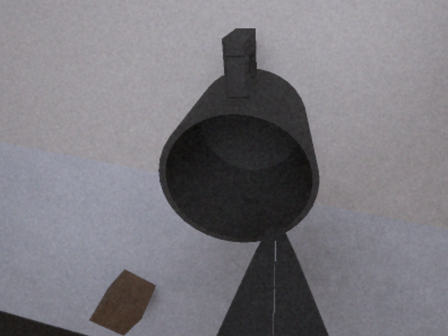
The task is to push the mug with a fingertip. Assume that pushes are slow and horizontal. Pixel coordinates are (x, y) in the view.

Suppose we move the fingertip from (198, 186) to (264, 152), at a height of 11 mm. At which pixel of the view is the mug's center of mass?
(247, 135)

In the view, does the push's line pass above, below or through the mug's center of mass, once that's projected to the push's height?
Below it

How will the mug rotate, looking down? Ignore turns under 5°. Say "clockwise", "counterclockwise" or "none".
counterclockwise
